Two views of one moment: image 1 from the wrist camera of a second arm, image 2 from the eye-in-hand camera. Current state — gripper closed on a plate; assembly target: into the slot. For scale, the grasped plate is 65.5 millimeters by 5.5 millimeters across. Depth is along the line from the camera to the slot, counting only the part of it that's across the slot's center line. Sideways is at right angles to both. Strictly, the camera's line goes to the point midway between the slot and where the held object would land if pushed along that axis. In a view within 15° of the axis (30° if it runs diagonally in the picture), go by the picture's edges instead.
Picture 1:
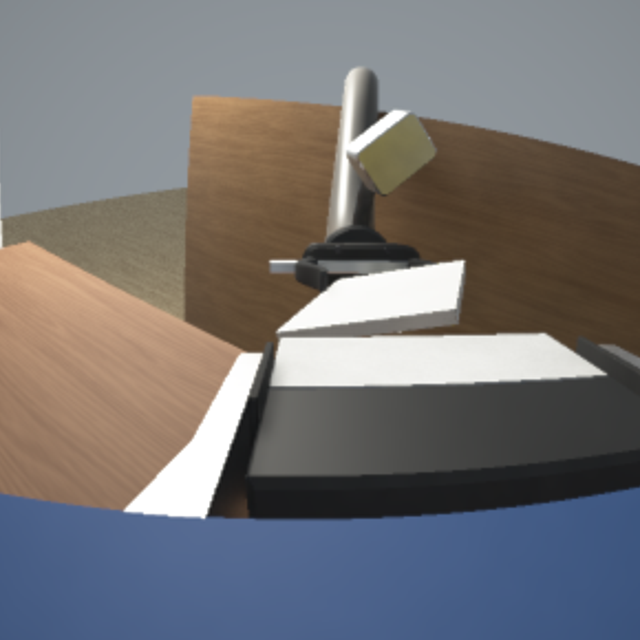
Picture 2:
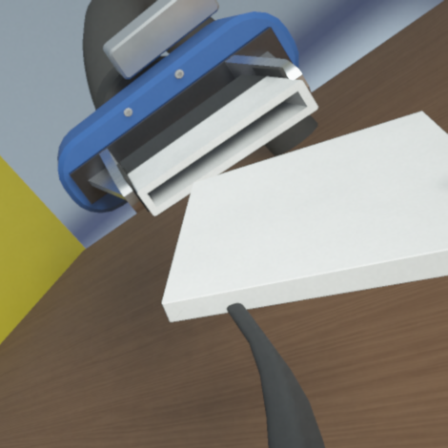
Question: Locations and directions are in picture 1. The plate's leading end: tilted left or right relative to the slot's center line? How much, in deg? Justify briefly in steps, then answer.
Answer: Leading end at [362, 328]
50 mm back along its center line: [388, 291]
If it were straight, that would be at [352, 299]
The difference has a component of 36.1 px right
At about 2.26 px/mm, that's 36.1 / 2.26 = 16.0 mm
Its tail end leans asin(16.0 / 50) = 19° that way, so its leading end points left
=> 19° left
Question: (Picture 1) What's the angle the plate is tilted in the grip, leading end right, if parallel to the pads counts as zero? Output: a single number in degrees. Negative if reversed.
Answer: -18
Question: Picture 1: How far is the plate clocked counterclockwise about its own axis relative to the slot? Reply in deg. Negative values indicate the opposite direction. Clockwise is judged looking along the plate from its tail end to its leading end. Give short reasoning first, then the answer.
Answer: Across its leading end, its midline runs from [360, 321] to [364, 336]
Matched to the slot, that would run from [362, 321] to [362, 336]
So it's rolled about 12° clockwise
=> -12
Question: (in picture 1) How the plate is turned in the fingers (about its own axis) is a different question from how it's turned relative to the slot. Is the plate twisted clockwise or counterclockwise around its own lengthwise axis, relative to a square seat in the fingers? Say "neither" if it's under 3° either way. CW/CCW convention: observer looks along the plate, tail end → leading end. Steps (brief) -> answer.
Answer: Across its leading end, its midline runs from [360, 321] to [364, 336]
Square in the fingers, that would run from [362, 321] to [362, 336]
So it's rolled about 14° clockwise
=> clockwise
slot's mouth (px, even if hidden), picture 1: [419, 361]
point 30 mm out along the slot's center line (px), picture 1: [401, 331]
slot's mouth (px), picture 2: [223, 152]
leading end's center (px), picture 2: [297, 158]
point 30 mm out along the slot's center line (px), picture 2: [248, 167]
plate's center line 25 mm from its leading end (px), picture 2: [303, 185]
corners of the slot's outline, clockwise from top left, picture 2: [146, 193], [298, 90], [307, 106], [156, 207]
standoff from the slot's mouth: 41.8 mm
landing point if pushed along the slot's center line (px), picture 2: [252, 138]
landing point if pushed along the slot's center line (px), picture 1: [376, 369]
